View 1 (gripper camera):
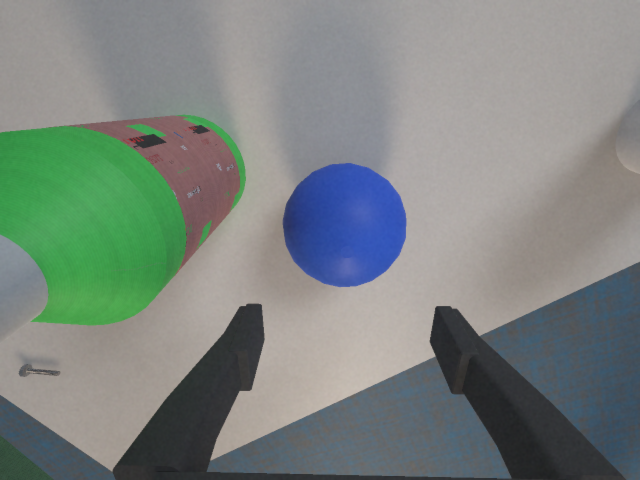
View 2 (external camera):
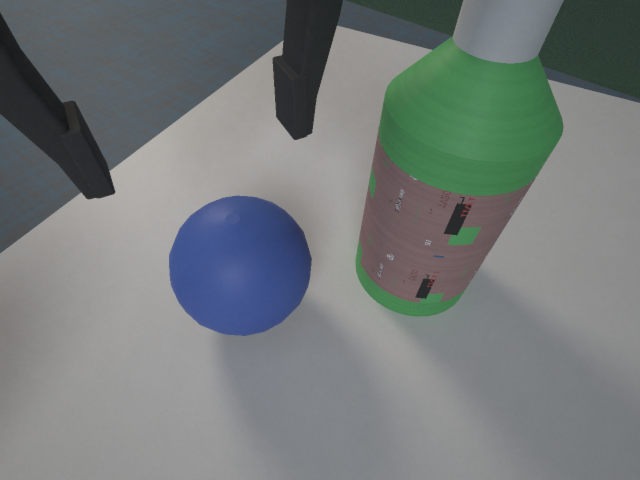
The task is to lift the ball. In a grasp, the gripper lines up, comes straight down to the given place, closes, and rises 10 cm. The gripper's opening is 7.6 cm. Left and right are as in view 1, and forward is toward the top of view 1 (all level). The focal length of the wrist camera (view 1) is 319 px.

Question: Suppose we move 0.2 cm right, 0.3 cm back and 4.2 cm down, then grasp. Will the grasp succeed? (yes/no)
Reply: no

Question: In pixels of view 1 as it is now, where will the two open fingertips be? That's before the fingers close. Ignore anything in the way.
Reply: (280, 279) and (412, 281)

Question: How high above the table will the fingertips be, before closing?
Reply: 4.0 cm

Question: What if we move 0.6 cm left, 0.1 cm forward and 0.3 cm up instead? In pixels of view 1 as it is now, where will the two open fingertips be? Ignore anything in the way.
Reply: (247, 325) and (419, 327)

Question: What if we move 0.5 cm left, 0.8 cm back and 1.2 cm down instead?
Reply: (258, 318) and (412, 320)

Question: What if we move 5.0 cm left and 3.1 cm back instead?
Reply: (166, 372) and (320, 375)

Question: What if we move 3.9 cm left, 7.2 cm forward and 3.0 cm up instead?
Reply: (85, 179) and (357, 180)

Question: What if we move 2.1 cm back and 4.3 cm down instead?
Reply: (279, 305) and (405, 307)

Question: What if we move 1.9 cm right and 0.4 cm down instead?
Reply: (305, 317) and (471, 319)

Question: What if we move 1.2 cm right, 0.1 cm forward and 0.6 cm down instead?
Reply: (290, 312) and (454, 314)

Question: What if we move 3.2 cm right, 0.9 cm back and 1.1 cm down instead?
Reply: (333, 324) and (488, 326)
